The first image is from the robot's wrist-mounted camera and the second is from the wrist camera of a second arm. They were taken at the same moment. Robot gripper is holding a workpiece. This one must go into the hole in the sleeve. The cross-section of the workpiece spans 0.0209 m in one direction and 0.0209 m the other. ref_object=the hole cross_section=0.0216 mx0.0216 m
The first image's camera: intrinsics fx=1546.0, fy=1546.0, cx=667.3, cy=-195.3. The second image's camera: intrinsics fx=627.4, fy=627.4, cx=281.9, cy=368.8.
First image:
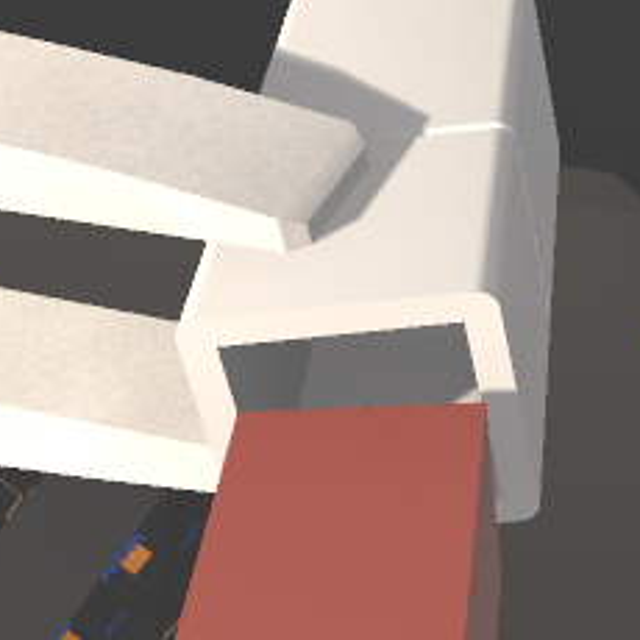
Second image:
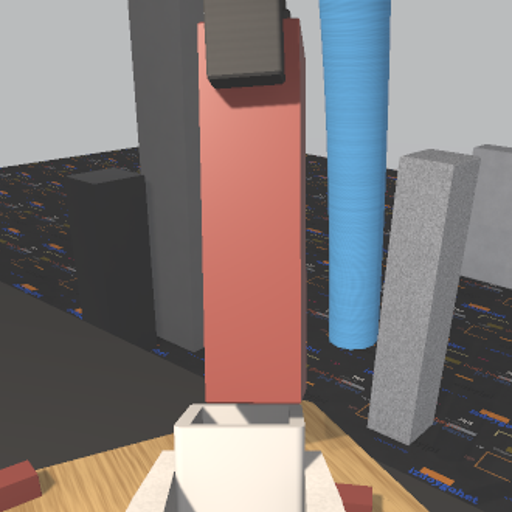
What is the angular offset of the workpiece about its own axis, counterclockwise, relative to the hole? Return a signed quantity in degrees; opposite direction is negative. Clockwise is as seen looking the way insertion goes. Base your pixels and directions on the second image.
-5
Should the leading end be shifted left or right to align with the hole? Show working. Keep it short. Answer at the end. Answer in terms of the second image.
Leading end at (259, 396), hole at (243, 414)
Gap along the axis ≈ 4.1 mm
Pushed straight in, it lands at (259, 413)
Its miss has a component of 16.3 px right
Scale that way ≈ 4.28 px/mm
Offset = 16.3 / 4.28 = 3.8 mm
Answer: left
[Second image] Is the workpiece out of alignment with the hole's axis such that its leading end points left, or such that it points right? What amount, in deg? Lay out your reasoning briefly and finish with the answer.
Leading end at (259, 396)
50 mm back along its center line: (256, 176)
If it were straight, that would be at (258, 176)
The difference has a component of 1.5 px left
At about 4.46 px/mm, that's 1.5 / 4.46 = 0.3 mm
Its back end leans asin(0.3 / 50) = 0° that way
Answer: 0°
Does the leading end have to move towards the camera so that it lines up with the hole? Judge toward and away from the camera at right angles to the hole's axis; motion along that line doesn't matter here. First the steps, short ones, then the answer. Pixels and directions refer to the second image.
The second image: leading end at (259, 396), hole at (243, 414)
The first image: leading end at (374, 491), hole at (364, 424)
Let g be the gap along the axis, d the offset away from the second image's camera, and s the offset to the right in the second image
s ≈ 3.8 mm
In the second image it looks 4.1 mm out along the axis: 0.98 g + 0.19 d = 4.1
In the first image it looks 2.0 mm across the axis (right is positive): 0.93 d + 0.37 s = 2.0
Solving: g = 4.1 mm, d = 0.6 mm
Answer: yes
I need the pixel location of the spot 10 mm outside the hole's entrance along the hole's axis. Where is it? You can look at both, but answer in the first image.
(346, 520)
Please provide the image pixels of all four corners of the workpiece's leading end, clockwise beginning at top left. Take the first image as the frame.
(244, 411), (481, 402), (496, 566), (273, 575)
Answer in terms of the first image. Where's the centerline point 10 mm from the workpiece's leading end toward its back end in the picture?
(358, 592)
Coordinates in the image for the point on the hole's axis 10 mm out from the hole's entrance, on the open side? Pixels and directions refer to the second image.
(242, 371)
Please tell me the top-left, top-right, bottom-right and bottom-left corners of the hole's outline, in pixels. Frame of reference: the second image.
(202, 406), (288, 406), (289, 424), (190, 424)
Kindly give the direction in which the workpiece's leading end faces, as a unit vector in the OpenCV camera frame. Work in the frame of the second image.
[0.01, 0.99, 0.11]
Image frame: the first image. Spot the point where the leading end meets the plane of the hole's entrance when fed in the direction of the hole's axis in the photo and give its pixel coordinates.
(381, 453)
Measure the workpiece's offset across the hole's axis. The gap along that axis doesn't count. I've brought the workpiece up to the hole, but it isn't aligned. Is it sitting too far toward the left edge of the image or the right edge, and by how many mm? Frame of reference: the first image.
The right edge, 2.0 mm
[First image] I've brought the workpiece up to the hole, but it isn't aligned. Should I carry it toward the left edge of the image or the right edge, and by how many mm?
The left edge, 2.0 mm
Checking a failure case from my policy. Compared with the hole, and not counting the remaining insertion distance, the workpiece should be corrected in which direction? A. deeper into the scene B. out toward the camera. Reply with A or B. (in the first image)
B
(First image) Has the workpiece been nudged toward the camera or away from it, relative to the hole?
Away from it
